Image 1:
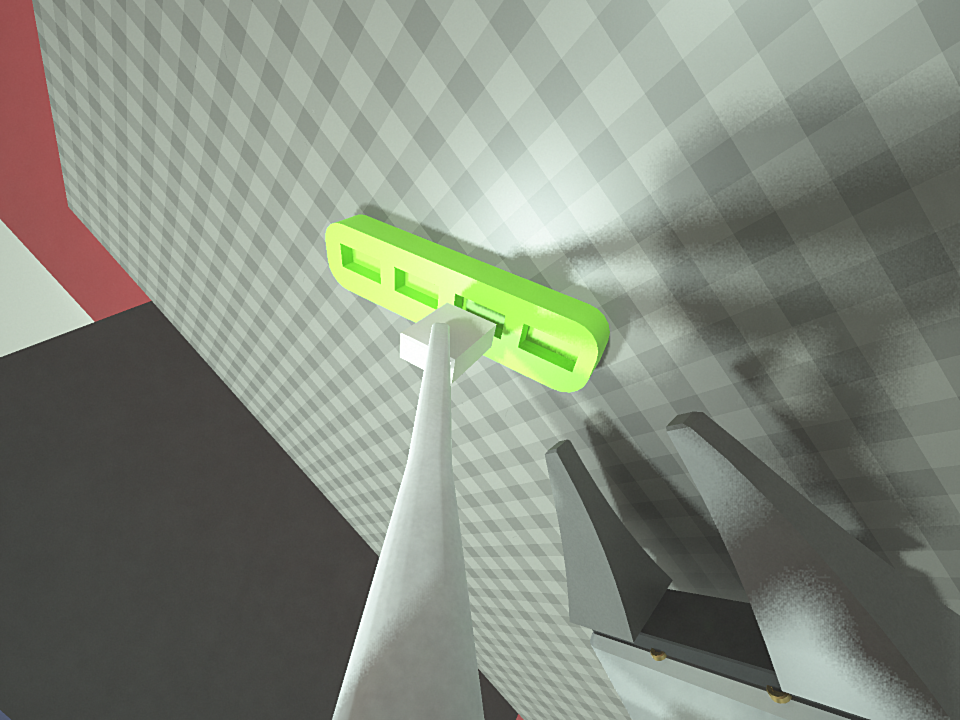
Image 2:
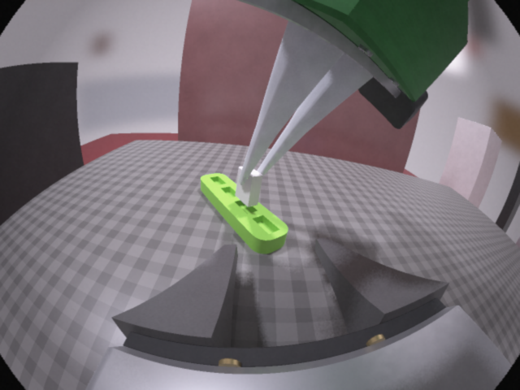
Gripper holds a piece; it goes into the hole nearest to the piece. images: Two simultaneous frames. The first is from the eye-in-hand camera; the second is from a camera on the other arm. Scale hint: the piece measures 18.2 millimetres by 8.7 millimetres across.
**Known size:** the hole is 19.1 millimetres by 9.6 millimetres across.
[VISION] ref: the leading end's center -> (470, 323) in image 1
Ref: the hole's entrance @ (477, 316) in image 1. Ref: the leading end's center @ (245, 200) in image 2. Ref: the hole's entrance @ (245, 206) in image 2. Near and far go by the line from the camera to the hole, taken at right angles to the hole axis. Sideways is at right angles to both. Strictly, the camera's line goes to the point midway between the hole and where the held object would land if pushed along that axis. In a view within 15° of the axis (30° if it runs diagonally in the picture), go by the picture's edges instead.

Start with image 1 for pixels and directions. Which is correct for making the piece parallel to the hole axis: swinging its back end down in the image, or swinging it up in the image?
down

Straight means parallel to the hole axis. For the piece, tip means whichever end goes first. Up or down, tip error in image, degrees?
Down 2°

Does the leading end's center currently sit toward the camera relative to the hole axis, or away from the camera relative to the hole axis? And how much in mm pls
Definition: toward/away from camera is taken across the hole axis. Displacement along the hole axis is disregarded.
0.2 mm away

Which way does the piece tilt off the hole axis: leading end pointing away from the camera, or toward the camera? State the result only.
away

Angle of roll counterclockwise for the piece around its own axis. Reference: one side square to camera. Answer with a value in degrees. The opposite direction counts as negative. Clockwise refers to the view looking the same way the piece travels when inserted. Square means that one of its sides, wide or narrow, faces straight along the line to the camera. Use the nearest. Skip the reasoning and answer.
35
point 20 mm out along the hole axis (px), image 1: (443, 345)
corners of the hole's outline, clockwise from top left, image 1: (455, 293), (505, 315), (500, 339), (452, 317)
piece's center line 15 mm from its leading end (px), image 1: (444, 344)
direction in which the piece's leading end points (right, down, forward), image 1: [0.49, -0.47, 0.73]
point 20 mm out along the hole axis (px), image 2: (247, 182)
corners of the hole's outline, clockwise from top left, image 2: (234, 201), (244, 199), (257, 210), (247, 213)
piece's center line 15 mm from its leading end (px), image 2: (248, 182)
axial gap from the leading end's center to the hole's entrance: 4.7 mm
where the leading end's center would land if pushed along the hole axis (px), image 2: (245, 206)
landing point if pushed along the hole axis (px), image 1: (478, 317)
